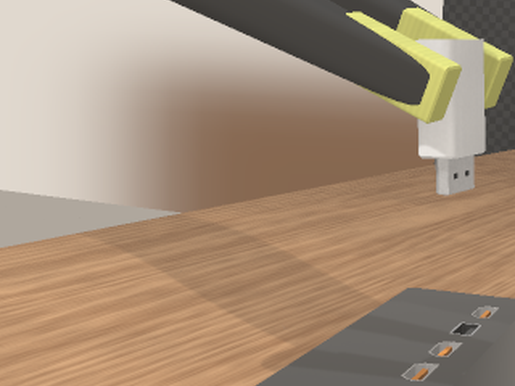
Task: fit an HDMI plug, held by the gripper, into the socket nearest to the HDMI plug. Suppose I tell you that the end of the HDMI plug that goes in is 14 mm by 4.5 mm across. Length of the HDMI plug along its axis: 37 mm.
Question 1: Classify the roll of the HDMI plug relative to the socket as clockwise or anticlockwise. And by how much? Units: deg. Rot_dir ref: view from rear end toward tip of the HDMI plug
clockwise, 13°
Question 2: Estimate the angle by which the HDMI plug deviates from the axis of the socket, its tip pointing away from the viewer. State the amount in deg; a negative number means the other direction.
0
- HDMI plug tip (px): (453, 191)
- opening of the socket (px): (444, 348)
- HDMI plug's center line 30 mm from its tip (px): (450, 68)
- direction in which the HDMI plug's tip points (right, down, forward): [0.02, 0.98, 0.19]
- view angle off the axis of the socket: 75°
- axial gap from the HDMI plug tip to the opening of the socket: 40 mm
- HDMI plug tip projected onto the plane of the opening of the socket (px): (444, 348)
